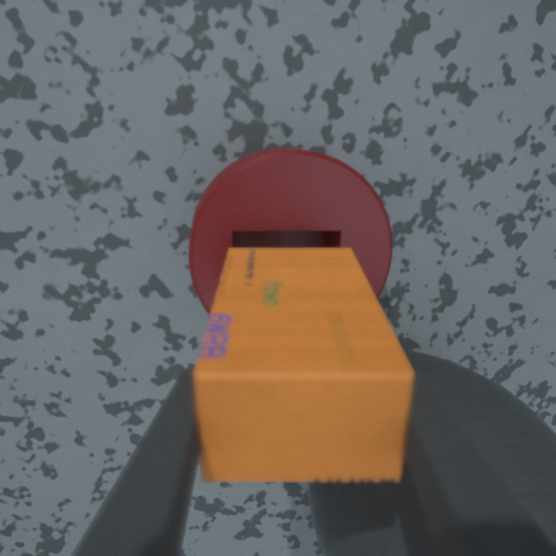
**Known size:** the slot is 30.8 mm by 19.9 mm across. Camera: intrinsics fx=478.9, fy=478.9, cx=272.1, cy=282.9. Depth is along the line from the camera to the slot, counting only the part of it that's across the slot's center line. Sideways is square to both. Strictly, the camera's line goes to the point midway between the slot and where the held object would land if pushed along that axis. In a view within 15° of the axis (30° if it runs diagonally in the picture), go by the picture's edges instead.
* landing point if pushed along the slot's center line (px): (281, 268)
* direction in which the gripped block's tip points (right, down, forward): [0.00, -0.37, 0.93]
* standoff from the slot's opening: 14 mm
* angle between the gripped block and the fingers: 0.0°

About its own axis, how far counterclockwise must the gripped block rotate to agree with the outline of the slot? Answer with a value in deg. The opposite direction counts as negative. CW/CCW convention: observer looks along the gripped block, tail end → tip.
-1.6

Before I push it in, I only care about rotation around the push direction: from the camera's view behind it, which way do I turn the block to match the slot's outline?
Clockwise
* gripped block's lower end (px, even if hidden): (289, 283)
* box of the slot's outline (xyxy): [231, 230, 341, 299]
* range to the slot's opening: 13.6 cm
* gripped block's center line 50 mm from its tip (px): (299, 398)
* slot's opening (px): (286, 265)

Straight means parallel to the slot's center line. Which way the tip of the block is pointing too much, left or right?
It points too much to the right.
